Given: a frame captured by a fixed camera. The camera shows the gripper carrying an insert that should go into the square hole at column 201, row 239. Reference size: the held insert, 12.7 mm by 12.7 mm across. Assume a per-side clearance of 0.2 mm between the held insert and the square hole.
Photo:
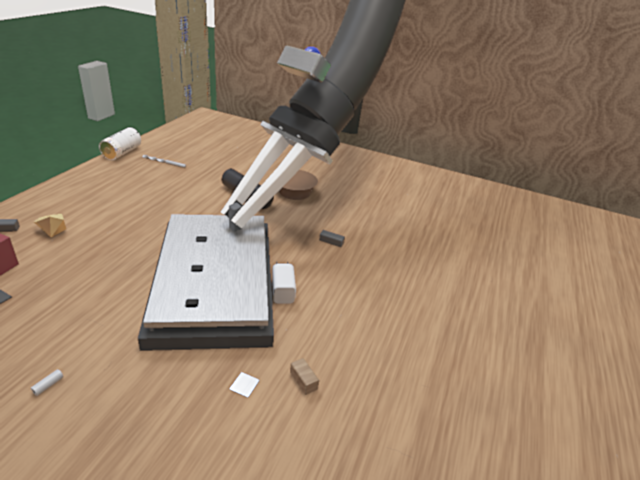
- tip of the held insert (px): [235, 228]
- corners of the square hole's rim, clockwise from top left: [196, 235], [207, 235], [206, 242], [195, 242]
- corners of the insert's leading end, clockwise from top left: [229, 227], [236, 224], [242, 228], [234, 231]
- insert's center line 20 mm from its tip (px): [235, 214]
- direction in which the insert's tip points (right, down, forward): [-0.09, 0.81, 0.58]
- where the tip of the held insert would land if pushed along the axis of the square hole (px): [235, 229]
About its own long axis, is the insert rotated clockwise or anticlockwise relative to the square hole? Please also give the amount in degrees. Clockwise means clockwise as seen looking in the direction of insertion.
Unclear from this view: somewhere between 15° anticlockwise and 52° anticlockwise. A closer look or another angle would help.
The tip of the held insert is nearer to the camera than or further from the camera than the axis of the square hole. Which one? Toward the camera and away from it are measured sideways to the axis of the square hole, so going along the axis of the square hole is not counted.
further
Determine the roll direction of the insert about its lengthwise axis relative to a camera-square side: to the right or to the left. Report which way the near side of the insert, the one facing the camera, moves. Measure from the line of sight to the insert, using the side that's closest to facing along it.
right
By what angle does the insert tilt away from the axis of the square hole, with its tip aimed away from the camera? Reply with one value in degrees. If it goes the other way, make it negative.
0
